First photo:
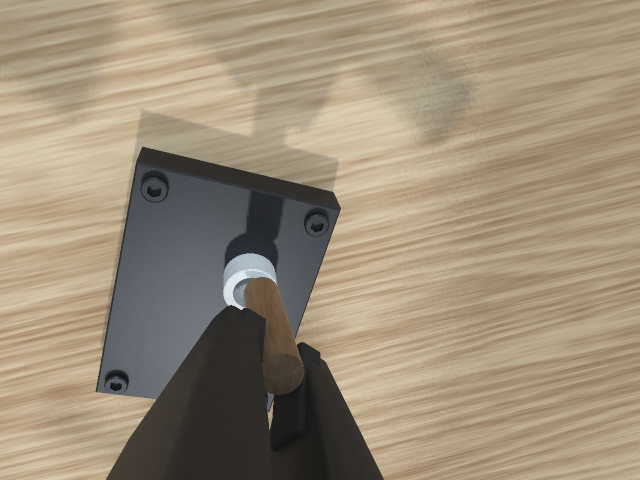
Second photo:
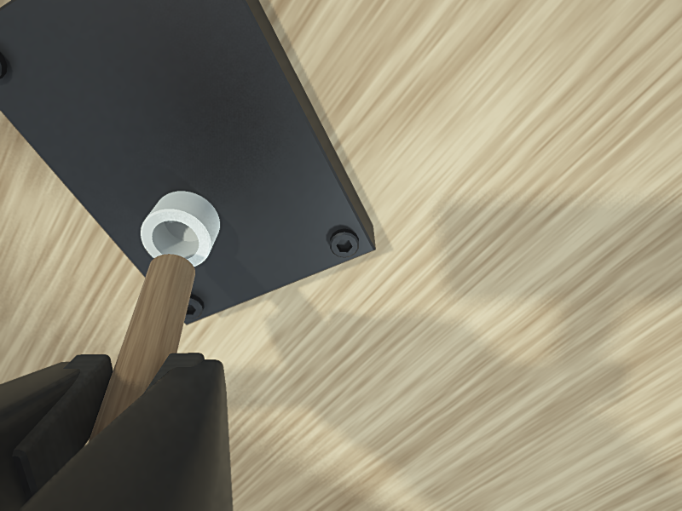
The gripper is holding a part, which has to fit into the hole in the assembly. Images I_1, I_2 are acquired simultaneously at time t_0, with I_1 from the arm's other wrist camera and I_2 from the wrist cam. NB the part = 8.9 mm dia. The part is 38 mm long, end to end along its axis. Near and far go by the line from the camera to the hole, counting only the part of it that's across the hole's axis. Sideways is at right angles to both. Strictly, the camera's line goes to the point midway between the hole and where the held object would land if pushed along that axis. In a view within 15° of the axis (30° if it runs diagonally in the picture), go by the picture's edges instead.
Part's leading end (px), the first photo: [261, 293]
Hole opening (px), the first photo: [251, 293]
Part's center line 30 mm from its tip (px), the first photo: [275, 352]
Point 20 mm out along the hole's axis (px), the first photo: [254, 340]
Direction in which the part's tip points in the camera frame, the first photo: [-0.20, -0.31, 0.93]
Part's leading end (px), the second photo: [172, 270]
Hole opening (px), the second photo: [175, 240]
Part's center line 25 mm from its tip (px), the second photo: [142, 375]
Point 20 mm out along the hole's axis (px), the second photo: [140, 300]
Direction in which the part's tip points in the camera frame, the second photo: [-0.07, -0.66, 0.75]
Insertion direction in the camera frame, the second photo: [0.00, -0.54, 0.84]
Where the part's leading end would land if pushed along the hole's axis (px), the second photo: [179, 256]
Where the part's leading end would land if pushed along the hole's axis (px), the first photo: [260, 282]
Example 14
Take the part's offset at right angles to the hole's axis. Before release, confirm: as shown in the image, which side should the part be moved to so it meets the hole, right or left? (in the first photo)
Left
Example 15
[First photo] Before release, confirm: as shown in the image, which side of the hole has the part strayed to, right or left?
Right
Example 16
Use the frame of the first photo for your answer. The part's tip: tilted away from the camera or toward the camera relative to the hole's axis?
Away
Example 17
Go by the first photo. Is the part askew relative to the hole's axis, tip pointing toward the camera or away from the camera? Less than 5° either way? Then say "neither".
Away
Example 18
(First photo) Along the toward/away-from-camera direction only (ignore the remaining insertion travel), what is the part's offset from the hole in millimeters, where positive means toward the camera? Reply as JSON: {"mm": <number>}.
{"mm": 2.9}
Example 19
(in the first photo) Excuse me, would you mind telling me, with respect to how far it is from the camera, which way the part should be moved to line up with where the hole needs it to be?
Farther from the camera
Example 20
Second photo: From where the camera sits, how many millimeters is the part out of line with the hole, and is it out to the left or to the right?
2.3 mm, to the right
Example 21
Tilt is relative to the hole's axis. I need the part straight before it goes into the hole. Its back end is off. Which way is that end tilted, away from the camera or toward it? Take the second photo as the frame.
Away from the camera.
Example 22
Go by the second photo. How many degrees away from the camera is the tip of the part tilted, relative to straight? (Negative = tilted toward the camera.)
-5°
